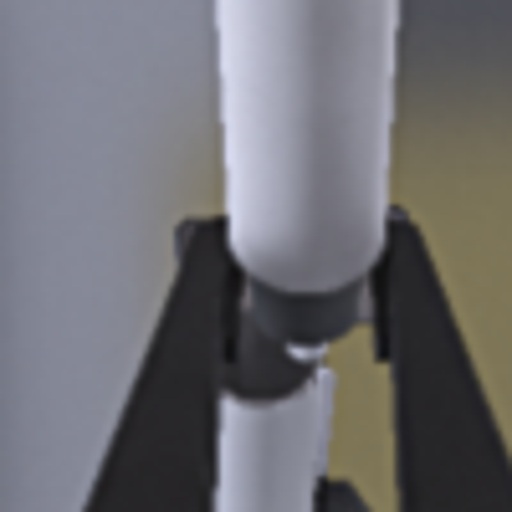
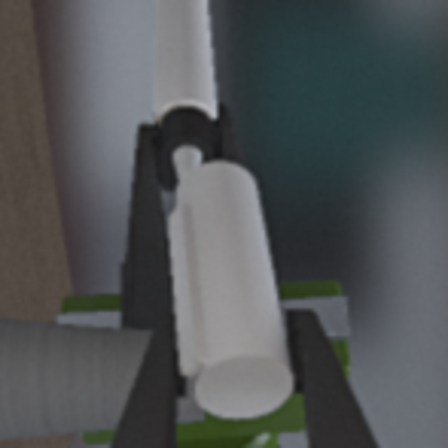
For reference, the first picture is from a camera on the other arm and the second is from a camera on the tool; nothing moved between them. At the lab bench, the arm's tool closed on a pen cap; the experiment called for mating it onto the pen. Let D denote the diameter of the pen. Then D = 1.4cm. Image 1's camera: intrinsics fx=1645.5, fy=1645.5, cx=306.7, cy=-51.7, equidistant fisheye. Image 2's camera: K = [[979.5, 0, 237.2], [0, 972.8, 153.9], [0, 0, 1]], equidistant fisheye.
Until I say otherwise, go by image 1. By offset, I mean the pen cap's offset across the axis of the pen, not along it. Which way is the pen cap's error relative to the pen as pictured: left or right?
Left
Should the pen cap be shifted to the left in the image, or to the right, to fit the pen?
It should be shifted to the right.
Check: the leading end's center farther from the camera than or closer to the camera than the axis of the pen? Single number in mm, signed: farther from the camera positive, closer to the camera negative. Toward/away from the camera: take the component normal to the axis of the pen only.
14
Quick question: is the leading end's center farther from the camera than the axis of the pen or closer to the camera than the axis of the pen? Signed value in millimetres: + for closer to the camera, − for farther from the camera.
-14
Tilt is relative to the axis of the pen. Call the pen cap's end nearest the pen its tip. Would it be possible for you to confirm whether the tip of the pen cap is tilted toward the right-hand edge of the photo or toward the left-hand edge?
It is tilted toward the right-hand edge.
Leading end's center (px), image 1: [261, 353]
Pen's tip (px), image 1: [307, 345]
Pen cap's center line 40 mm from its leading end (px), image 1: [257, 491]
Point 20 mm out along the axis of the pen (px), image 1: [307, 430]
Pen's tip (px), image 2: [188, 178]
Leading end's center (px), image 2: [216, 193]
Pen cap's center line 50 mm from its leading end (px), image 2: [241, 367]
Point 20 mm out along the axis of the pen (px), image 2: [190, 233]
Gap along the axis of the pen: 24 mm
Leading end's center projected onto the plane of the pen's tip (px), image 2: [211, 129]
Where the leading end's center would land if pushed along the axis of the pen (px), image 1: [257, 249]
